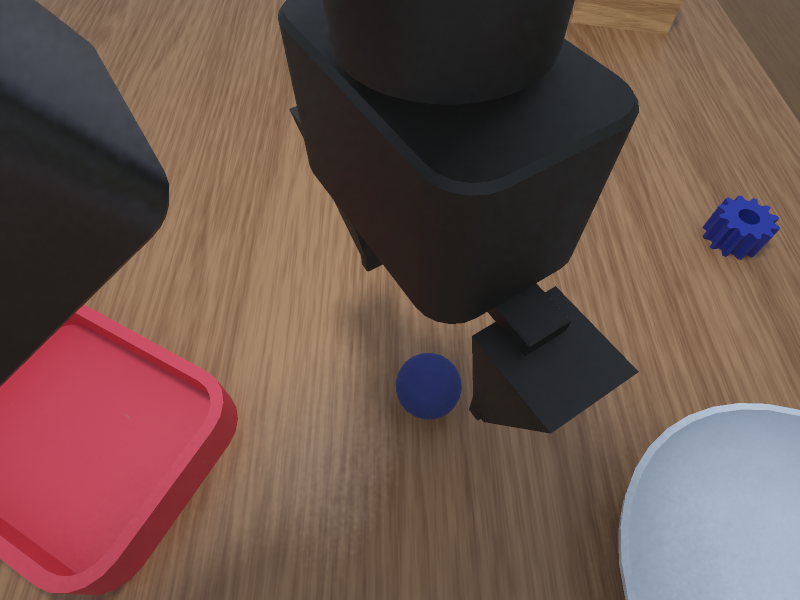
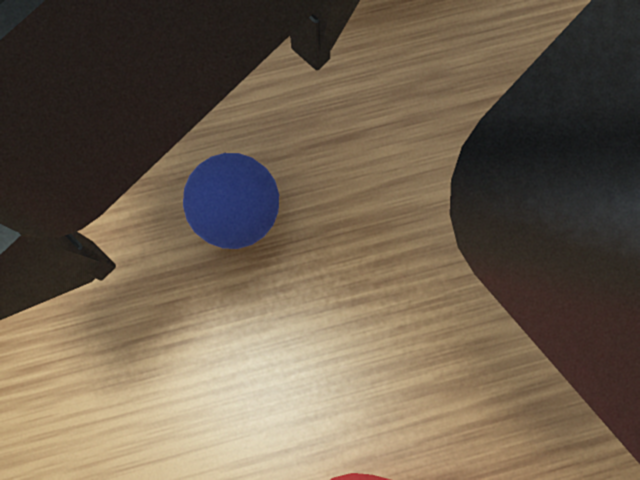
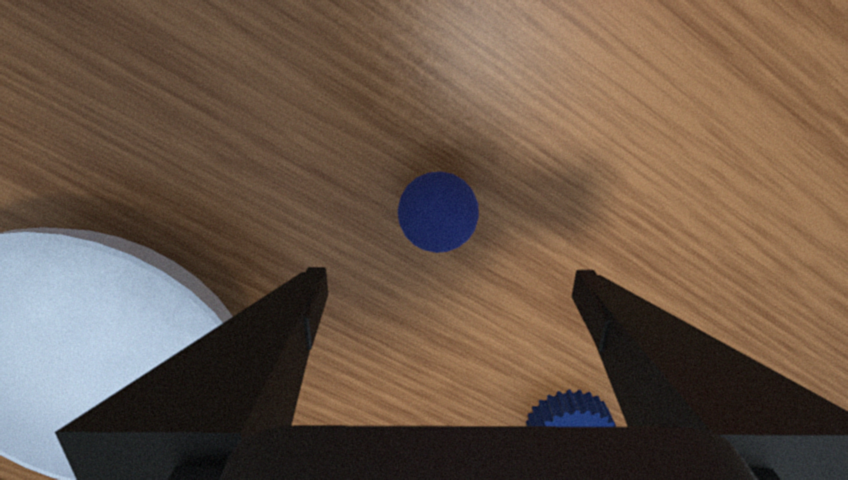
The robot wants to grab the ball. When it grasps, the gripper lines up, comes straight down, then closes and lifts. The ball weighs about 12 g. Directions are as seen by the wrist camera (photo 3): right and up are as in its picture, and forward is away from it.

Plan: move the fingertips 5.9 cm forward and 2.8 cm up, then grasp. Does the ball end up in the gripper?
Yes

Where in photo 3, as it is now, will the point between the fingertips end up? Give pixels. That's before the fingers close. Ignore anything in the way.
[443, 203]
